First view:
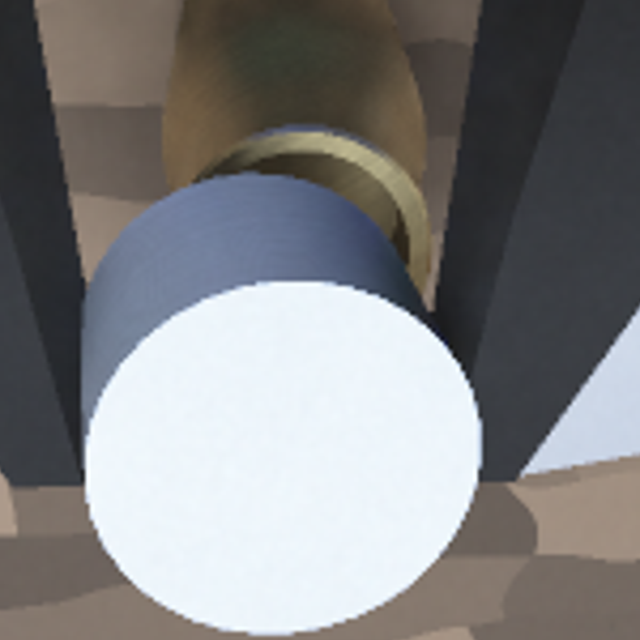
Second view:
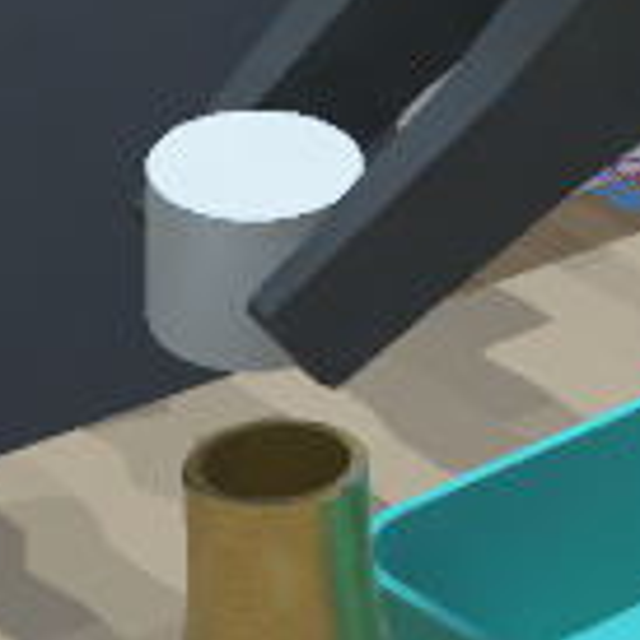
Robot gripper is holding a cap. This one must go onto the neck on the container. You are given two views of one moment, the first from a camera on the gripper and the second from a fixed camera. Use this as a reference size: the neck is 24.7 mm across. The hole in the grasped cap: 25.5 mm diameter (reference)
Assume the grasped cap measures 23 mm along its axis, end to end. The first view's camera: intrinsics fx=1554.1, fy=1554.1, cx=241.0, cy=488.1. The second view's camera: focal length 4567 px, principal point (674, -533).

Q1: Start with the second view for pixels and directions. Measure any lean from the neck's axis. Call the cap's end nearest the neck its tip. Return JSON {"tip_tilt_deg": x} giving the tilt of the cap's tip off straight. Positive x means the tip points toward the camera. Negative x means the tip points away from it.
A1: {"tip_tilt_deg": -6}
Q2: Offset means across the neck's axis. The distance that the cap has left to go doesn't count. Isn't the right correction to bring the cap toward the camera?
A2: Yes
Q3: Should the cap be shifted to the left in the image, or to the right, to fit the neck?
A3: It should be shifted to the right.
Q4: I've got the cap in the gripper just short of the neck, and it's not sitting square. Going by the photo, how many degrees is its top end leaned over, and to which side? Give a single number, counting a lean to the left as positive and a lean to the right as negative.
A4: -3°
